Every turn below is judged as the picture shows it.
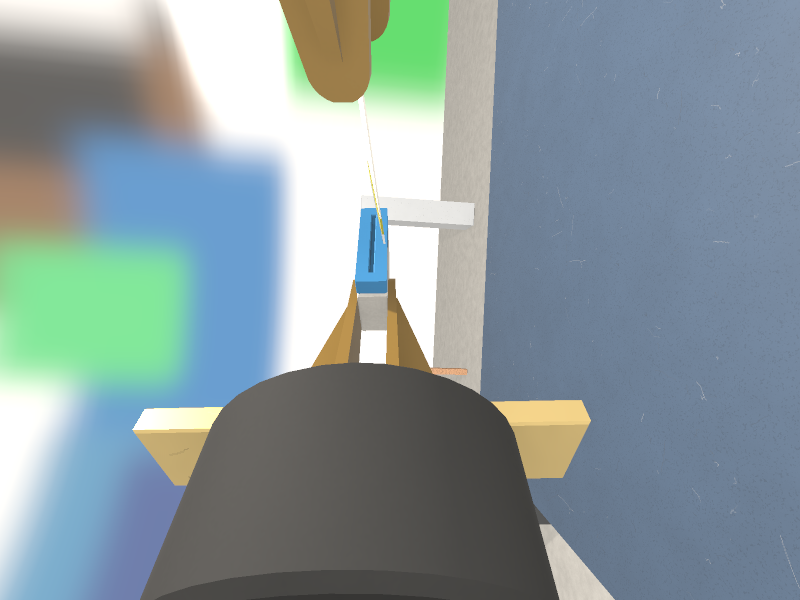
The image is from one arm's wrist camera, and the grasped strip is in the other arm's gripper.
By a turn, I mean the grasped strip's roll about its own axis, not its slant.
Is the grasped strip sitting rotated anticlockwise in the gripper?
Yes
